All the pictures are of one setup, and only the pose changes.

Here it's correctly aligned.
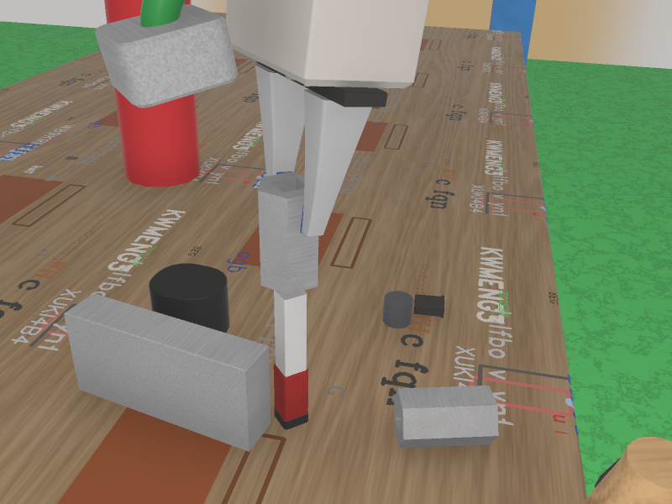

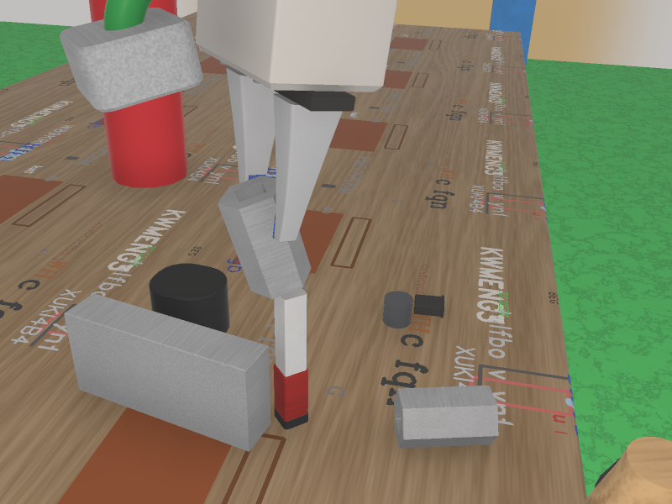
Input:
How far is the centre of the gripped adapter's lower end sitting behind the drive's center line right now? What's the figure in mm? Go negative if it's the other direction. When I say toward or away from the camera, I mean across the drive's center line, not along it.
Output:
-1

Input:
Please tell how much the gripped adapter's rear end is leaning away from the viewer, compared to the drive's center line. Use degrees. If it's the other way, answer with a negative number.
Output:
-2

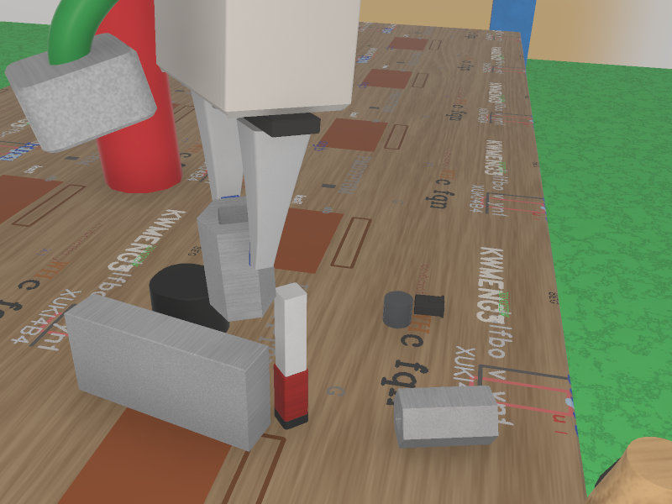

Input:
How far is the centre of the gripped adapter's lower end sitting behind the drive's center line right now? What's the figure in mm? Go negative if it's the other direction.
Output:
-11

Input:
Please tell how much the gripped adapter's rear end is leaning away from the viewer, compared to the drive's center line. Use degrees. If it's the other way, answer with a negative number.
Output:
-9

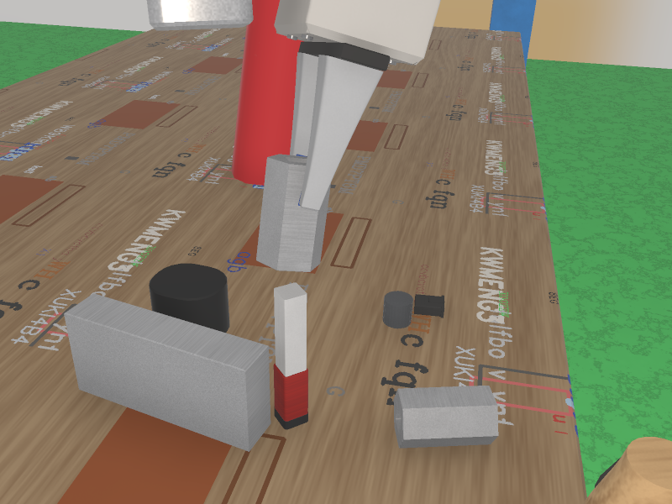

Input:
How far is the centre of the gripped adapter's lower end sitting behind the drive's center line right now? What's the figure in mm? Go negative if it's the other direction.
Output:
-2

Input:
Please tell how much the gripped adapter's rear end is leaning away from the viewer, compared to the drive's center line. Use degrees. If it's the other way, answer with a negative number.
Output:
+12

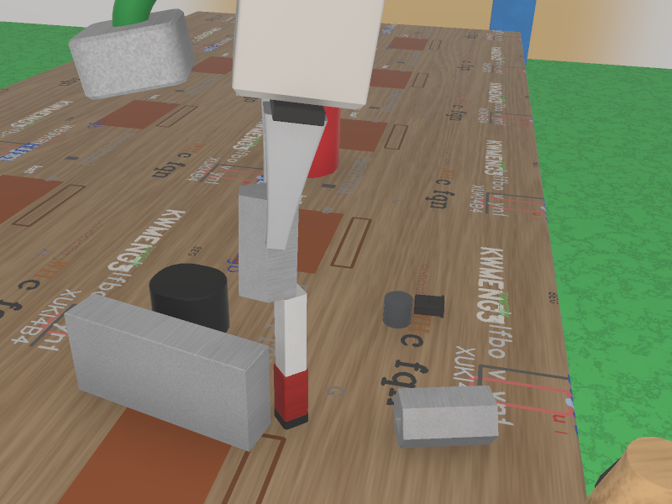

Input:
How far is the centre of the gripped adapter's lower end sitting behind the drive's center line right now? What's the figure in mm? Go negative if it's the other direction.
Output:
-4

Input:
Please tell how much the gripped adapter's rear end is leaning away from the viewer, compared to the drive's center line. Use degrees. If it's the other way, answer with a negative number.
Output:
+8
